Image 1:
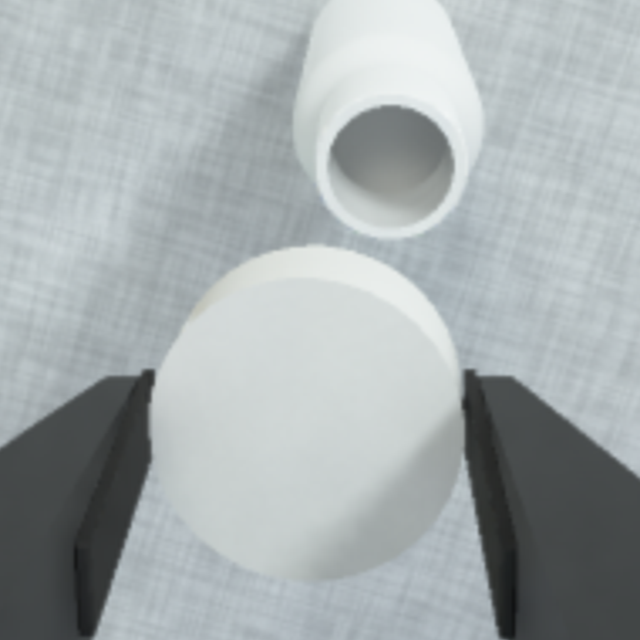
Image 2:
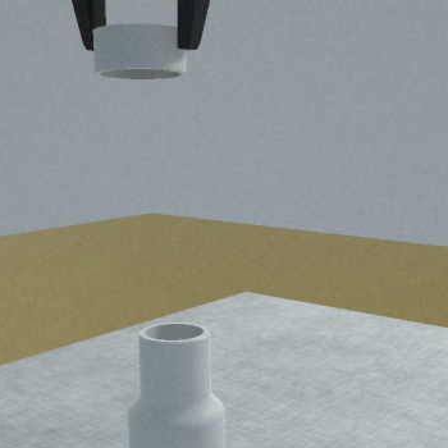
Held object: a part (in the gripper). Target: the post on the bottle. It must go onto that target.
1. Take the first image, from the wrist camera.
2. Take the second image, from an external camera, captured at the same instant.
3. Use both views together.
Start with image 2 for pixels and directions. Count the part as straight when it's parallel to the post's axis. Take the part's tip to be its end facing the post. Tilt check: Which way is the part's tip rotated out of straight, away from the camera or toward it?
The tip is rotated 5° toward the camera.
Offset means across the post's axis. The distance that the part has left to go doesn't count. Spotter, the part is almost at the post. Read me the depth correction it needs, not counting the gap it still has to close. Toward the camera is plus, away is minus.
+3.0 mm
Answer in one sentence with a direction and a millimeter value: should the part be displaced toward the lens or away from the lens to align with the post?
It should be displaced 3.0 mm toward the lens.
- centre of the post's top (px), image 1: (390, 167)
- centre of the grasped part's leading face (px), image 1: (315, 386)
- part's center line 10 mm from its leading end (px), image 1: (306, 426)
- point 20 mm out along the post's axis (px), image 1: (393, 207)
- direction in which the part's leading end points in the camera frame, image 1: [0.08, -0.17, 0.98]
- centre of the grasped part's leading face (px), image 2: (140, 74)
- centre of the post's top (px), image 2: (174, 331)
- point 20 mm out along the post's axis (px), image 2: (172, 266)
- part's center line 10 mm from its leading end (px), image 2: (139, 37)
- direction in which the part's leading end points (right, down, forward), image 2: [0.01, 0.99, 0.17]
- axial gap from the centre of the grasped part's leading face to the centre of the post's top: 74.8 mm
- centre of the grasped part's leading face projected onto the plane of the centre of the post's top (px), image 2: (149, 329)
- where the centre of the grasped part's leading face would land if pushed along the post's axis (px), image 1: (333, 172)
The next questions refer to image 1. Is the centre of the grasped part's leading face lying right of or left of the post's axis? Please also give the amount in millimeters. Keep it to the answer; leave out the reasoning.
left, 7.9 mm
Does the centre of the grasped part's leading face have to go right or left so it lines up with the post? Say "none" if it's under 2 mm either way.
right
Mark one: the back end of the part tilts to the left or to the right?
left
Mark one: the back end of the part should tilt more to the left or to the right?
right
